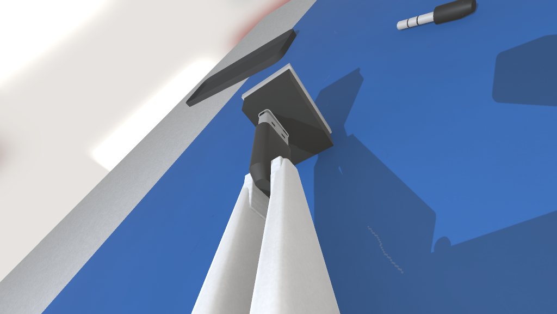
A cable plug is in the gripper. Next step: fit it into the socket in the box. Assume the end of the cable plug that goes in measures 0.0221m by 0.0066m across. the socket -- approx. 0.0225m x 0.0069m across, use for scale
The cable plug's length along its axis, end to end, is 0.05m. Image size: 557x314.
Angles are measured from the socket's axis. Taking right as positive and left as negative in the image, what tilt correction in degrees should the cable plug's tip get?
-2°
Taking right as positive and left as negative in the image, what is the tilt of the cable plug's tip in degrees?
2°
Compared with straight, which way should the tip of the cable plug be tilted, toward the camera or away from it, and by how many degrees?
Away from the camera, 2°
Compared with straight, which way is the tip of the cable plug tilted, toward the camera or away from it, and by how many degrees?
Toward the camera, 2°
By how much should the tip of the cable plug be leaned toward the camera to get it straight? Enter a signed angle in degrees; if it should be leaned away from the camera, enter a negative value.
-2°
